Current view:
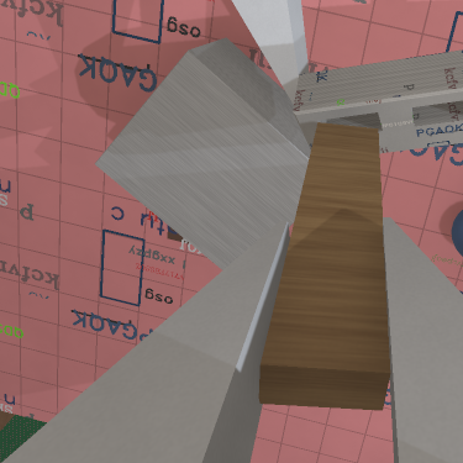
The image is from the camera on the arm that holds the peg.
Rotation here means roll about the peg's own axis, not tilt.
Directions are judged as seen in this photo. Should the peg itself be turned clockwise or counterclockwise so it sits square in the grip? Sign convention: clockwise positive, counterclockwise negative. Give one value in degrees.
-9

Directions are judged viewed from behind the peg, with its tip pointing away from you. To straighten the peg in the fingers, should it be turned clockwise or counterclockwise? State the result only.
Counterclockwise
